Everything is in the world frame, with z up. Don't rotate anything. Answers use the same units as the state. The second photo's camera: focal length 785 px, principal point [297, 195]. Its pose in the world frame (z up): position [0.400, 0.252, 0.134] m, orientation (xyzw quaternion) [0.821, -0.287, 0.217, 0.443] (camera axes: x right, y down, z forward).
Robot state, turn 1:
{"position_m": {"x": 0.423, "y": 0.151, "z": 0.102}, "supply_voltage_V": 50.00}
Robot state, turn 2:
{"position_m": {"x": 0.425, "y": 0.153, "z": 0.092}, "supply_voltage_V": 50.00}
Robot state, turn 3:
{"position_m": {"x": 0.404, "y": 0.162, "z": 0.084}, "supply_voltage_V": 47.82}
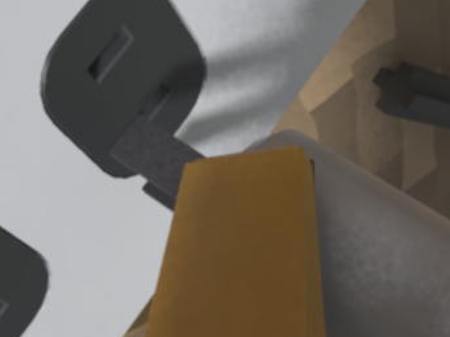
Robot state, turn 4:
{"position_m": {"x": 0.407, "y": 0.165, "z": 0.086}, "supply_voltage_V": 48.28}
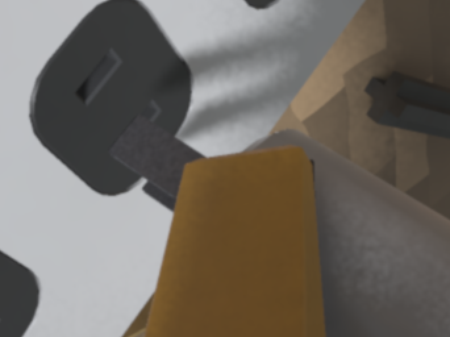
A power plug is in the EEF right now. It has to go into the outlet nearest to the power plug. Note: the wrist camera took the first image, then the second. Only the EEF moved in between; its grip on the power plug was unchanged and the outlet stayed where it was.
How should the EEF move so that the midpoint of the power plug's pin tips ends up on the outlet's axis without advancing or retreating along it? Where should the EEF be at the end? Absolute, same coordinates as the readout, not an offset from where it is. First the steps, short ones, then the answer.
Now at {"x": 0.407, "y": 0.165, "z": 0.086}
Move by {"x": 0.005, "y": 0.000, "z": -0.001}
x: 0.407 + 0.005 = 0.412
y: 0.165 + 0.000 = 0.165
z: 0.086 - 0.001 = 0.085
Answer: {"x": 0.412, "y": 0.165, "z": 0.085}
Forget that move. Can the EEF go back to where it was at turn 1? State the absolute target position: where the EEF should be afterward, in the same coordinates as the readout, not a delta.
{"x": 0.423, "y": 0.151, "z": 0.102}
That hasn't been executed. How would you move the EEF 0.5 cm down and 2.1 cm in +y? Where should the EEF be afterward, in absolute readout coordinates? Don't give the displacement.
{"x": 0.407, "y": 0.186, "z": 0.081}
